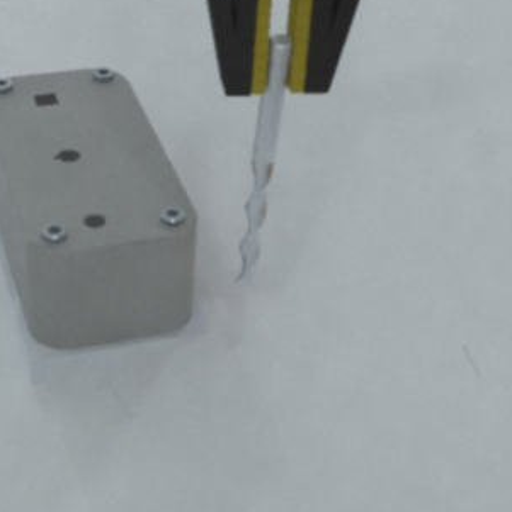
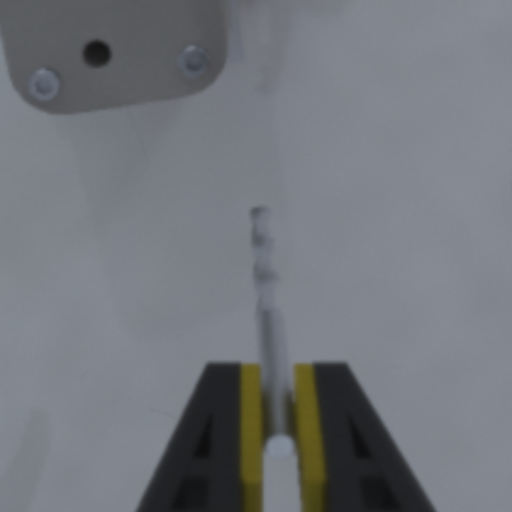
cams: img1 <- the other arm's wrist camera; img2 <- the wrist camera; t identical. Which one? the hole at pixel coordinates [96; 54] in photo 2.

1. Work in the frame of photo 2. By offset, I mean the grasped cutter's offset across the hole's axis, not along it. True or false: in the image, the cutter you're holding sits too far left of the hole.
False

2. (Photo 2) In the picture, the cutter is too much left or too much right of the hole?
Too much right

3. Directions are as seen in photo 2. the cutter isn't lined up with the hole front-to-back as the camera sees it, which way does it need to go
forward, toward the camera

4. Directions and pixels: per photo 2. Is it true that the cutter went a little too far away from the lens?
Yes

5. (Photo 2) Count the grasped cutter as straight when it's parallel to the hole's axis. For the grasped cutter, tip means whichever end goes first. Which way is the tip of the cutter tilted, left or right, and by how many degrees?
Left, 3 degrees

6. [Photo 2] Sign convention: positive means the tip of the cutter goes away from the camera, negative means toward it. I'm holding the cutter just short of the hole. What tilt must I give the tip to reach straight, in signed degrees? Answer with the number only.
7

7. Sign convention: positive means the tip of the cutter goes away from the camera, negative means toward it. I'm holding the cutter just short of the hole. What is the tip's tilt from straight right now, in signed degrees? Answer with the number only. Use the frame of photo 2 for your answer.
-7
